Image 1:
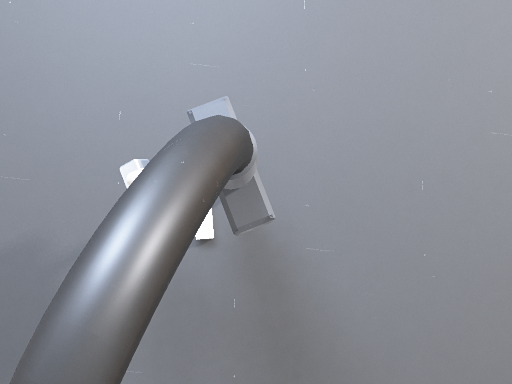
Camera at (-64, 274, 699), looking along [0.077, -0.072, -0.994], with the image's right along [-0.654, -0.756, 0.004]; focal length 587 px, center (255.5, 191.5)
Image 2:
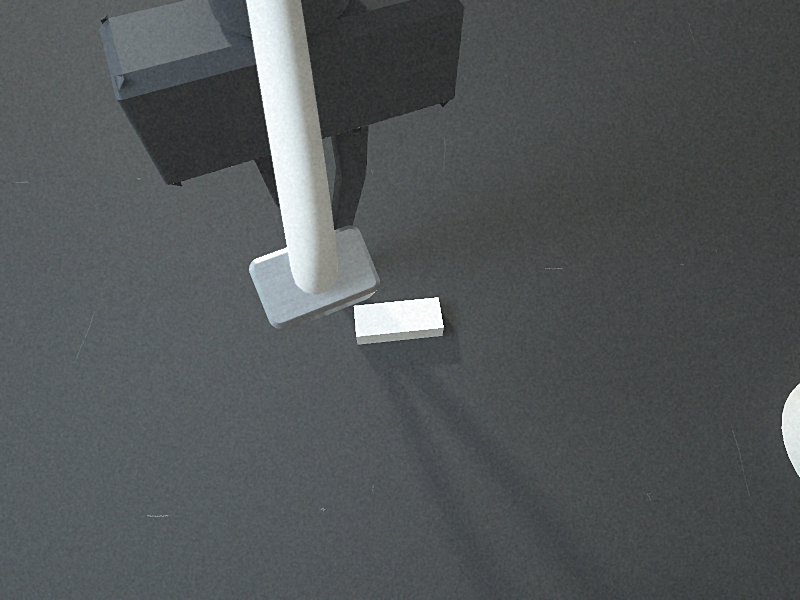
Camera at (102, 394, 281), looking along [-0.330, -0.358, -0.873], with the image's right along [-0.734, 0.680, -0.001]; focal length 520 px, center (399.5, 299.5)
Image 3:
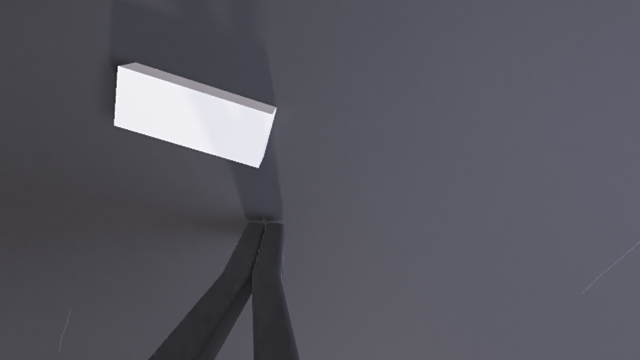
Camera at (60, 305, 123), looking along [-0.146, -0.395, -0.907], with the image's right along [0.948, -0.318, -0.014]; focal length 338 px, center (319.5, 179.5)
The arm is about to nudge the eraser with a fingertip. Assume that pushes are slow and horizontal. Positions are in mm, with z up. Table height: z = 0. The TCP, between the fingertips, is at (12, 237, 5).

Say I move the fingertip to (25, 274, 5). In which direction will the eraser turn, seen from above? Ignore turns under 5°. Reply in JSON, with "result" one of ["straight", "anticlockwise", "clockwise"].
{"result": "anticlockwise"}

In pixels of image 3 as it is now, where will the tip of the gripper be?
(261, 144)
